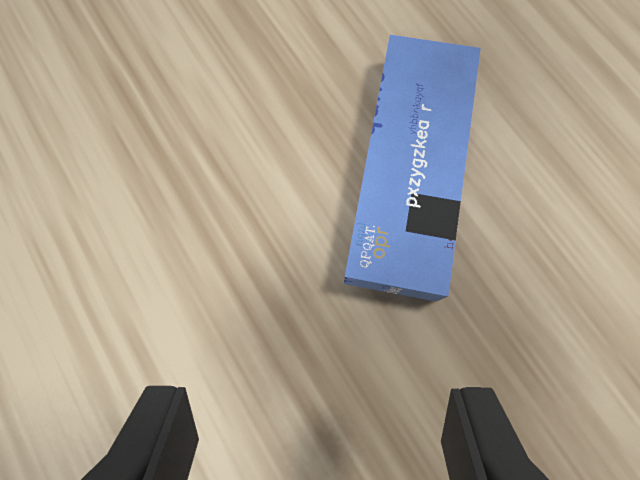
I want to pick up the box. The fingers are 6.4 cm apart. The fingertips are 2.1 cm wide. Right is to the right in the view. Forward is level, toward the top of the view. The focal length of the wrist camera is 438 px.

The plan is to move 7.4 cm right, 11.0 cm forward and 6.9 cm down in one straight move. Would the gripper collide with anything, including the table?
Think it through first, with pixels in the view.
Path of the gripper's tip: (318, 414) to (484, 138)
Height above the table: 7.6 cm to 0.8 cm
After 10.6 cm, a finger hits the box at (356, 212).
Answer: Yes
